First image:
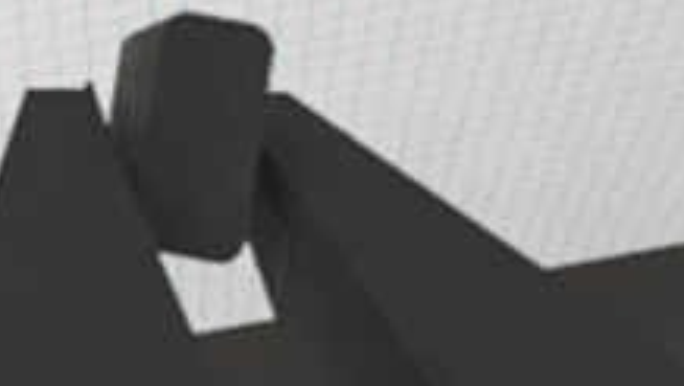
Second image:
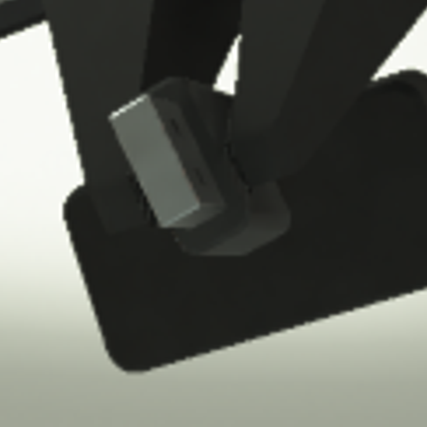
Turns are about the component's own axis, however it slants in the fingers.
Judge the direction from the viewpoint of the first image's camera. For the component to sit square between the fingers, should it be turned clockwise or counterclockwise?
Counterclockwise

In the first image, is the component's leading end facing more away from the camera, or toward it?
Away

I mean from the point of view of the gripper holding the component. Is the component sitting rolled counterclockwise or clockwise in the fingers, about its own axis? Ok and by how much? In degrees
11 deg clockwise

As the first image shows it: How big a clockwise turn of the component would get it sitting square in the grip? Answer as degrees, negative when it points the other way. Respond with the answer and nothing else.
-11

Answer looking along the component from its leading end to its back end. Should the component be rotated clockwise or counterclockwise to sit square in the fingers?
Clockwise
